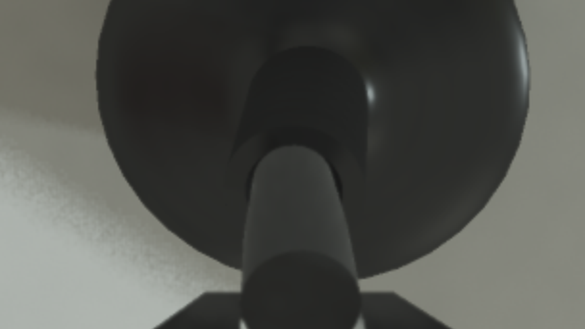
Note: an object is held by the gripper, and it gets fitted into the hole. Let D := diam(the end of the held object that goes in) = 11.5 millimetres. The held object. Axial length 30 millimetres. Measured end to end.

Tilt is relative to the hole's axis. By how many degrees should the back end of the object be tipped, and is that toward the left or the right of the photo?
5°, toward the left.

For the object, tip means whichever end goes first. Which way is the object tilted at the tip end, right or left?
Left

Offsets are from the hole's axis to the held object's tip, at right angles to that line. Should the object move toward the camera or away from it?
away
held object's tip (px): (292, 182)
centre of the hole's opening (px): (293, 192)
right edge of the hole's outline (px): (342, 199)
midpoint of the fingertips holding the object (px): (298, 307)
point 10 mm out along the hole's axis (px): (288, 226)
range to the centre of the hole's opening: 16.5 cm
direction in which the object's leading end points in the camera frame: [0.00, -0.42, 0.91]
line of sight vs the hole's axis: 24 degrees
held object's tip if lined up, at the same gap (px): (291, 206)
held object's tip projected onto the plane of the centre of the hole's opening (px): (295, 168)
